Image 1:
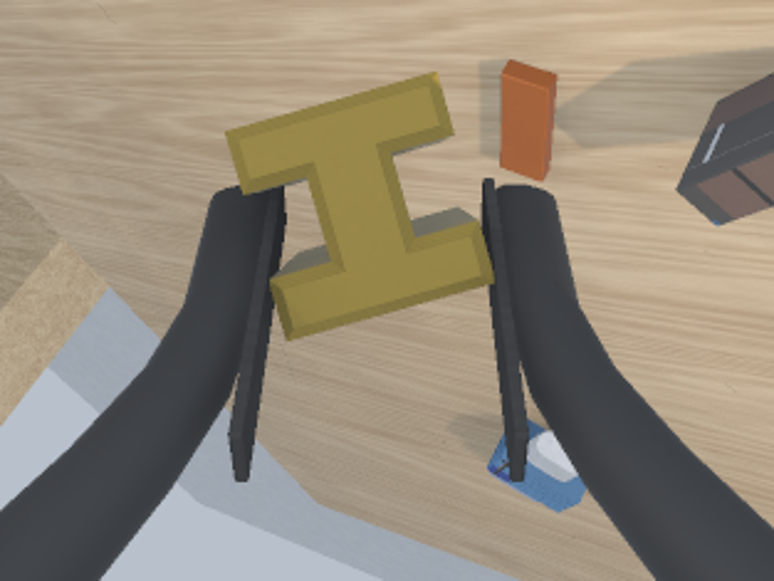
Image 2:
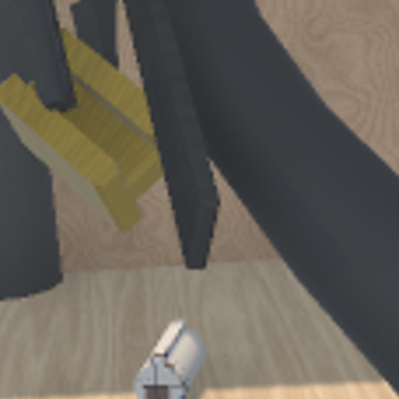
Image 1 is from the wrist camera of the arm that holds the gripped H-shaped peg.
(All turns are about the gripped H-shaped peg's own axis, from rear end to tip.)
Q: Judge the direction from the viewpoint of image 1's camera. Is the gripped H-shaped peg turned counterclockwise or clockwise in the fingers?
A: counterclockwise
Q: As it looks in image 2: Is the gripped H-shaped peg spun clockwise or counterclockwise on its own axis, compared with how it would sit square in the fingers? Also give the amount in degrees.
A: clockwise, 16°
